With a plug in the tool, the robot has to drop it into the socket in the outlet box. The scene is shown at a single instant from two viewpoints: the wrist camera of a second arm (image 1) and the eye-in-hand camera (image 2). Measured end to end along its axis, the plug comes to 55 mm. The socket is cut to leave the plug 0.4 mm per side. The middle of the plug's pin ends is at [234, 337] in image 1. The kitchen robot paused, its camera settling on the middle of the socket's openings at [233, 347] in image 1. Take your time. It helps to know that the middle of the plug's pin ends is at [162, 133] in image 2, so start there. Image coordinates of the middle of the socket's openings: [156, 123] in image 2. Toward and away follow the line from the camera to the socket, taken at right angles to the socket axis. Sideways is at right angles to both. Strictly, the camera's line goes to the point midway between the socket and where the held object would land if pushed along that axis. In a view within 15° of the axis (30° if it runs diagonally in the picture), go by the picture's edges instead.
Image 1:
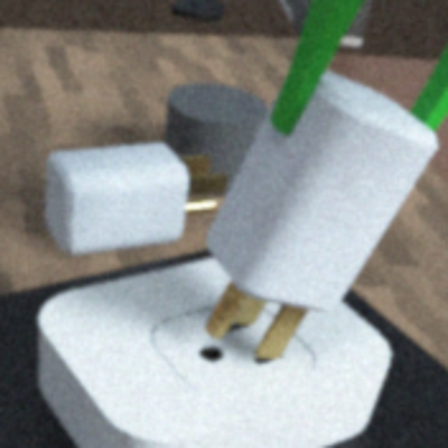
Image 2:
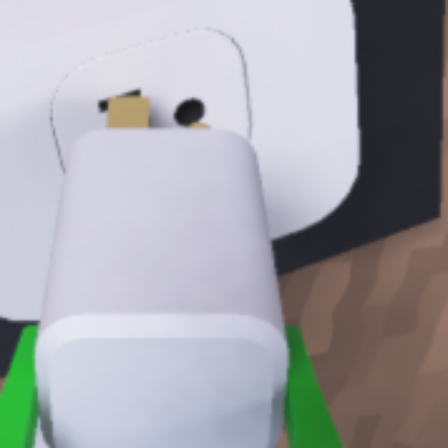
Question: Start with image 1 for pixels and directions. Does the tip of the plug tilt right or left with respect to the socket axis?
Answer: Left
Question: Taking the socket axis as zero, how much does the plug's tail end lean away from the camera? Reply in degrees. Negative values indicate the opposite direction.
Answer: 10
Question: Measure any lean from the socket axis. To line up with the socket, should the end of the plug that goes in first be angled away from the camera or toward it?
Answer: away
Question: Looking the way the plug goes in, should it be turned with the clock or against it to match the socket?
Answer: Against it
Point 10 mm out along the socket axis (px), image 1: [240, 310]
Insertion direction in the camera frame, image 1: [-0.10, 0.73, 0.68]
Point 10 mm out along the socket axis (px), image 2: [177, 156]
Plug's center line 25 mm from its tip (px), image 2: [161, 232]
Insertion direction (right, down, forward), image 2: [-0.33, -0.45, 0.83]
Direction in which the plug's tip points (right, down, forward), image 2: [0.00, -0.46, 0.89]
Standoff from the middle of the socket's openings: 2.8 mm
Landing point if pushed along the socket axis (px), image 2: [156, 123]
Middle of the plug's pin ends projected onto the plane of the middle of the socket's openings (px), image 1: [232, 347]
